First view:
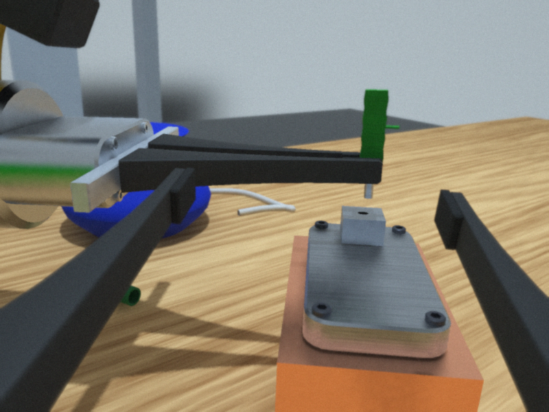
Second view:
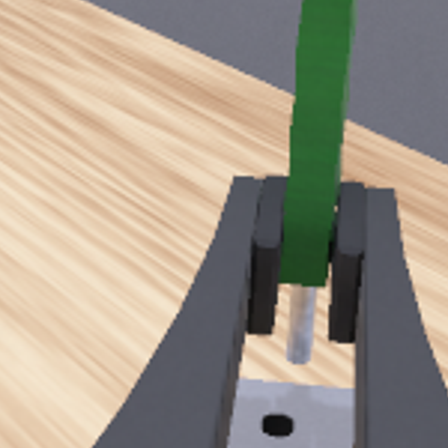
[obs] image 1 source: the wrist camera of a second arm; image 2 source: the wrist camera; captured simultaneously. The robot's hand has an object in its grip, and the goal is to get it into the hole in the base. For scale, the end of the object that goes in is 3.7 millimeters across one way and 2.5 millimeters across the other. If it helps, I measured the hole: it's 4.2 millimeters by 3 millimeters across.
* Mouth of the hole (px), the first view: (363, 213)
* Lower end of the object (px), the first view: (368, 197)
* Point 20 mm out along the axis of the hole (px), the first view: (367, 166)
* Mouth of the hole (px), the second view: (277, 425)
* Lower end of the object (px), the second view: (298, 355)
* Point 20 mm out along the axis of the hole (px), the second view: (293, 240)
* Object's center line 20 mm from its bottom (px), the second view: (315, 164)
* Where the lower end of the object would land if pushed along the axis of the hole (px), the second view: (292, 419)
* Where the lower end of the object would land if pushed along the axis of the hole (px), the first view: (366, 214)
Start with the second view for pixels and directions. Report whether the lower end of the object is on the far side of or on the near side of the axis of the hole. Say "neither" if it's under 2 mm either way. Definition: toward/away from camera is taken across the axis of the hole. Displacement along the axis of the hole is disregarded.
neither
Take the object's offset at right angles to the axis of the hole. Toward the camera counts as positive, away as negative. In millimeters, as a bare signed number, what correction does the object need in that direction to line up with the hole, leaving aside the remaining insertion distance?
1.3
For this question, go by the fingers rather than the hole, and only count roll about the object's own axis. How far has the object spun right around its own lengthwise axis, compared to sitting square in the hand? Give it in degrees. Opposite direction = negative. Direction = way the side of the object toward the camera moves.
-4
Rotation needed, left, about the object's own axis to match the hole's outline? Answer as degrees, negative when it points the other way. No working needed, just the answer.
-4
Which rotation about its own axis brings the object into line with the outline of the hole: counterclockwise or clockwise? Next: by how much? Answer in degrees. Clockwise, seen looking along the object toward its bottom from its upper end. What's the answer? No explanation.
4° counterclockwise
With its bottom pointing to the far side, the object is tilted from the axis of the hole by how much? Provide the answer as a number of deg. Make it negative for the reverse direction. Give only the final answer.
+1
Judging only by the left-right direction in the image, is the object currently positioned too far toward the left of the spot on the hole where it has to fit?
No
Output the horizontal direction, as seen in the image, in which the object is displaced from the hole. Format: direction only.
right
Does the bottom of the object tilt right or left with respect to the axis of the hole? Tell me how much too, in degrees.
0°
